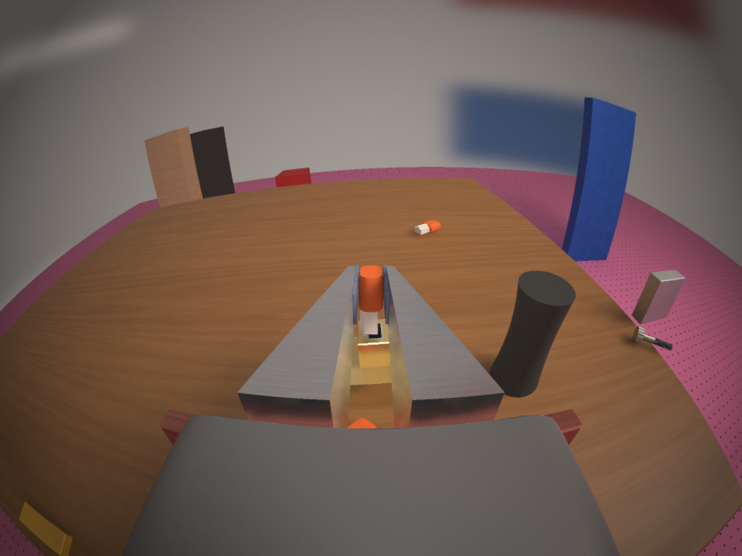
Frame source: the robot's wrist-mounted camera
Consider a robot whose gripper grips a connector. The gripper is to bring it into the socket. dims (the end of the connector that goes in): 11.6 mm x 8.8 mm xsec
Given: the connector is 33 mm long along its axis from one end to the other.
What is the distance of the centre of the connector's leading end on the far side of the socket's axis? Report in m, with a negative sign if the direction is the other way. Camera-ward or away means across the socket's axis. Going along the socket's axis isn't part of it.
-0.004

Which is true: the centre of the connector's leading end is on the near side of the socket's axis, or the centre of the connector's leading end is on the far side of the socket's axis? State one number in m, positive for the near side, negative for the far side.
+0.004

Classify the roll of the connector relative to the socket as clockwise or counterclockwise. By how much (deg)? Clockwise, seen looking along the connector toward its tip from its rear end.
3° clockwise

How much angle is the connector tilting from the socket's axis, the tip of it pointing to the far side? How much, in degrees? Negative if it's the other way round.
-8

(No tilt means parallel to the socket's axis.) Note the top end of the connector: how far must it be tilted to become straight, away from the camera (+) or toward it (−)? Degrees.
-8°

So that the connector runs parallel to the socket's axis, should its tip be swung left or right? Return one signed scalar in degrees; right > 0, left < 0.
+3
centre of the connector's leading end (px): (371, 328)
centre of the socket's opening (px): (374, 330)
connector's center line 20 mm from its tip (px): (371, 295)
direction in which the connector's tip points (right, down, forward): [0.00, 0.92, 0.40]
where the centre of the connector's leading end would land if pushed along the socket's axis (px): (371, 335)
